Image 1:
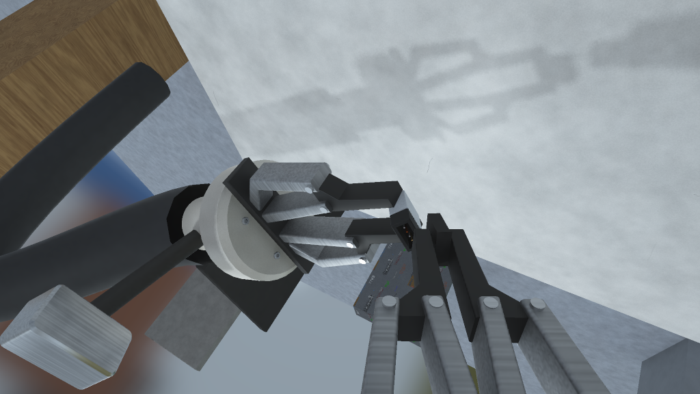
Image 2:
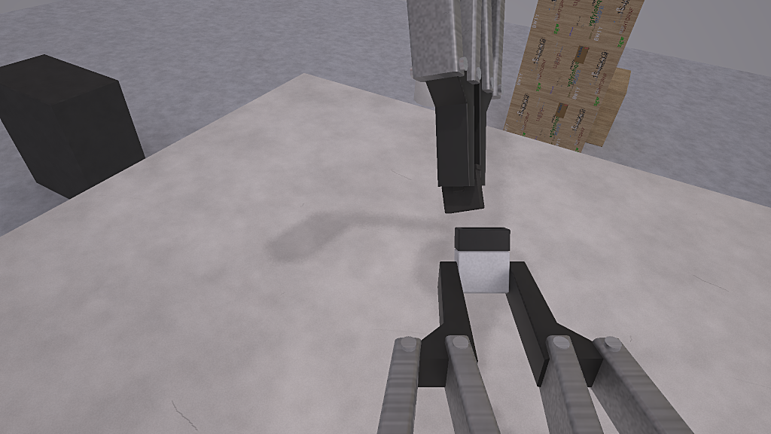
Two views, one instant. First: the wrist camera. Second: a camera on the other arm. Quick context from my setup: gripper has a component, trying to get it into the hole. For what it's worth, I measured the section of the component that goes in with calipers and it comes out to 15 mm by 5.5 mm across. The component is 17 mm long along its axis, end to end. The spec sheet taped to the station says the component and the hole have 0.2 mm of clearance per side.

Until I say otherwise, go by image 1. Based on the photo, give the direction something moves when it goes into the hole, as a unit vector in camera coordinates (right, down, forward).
[0.00, -0.58, 0.82]
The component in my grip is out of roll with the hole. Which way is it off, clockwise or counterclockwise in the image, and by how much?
Clockwise, by 30°.
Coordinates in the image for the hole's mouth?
(408, 236)
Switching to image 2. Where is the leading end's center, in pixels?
(464, 211)
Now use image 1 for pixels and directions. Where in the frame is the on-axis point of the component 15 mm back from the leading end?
(441, 246)
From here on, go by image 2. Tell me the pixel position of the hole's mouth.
(481, 228)
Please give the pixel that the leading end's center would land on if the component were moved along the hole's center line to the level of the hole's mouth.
(464, 225)
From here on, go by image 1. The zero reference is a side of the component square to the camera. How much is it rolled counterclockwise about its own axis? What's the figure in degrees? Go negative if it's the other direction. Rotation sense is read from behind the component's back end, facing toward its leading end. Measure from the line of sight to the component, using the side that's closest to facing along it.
-28
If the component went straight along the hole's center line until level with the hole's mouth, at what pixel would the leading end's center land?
(429, 219)
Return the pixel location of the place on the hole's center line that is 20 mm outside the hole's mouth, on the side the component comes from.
(414, 266)
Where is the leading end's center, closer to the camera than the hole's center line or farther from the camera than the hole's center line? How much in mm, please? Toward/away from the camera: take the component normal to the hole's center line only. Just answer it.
closer, 7 mm
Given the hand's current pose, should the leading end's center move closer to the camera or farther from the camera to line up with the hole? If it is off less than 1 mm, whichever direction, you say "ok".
farther
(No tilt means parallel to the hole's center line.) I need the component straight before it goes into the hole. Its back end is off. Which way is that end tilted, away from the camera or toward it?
Toward the camera.
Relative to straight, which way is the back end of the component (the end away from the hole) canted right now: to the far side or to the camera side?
Camera side
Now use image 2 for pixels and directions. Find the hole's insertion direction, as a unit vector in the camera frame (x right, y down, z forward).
[0.00, 1.00, 0.07]
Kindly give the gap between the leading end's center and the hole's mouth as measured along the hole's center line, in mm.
6 mm
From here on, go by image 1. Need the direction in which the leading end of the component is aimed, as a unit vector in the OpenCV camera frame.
[-0.06, -0.43, 0.90]
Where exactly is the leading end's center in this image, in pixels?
(432, 227)
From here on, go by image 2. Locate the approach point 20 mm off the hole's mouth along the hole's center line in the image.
(482, 174)
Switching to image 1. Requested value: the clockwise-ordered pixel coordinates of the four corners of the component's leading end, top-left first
(427, 213), (439, 212), (436, 242), (424, 242)
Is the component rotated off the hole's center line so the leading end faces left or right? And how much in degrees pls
left, 6°
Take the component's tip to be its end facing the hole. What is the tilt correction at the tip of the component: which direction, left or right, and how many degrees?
Right, 6°
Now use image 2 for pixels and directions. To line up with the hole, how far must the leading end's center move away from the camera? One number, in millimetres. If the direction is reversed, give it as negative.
-11
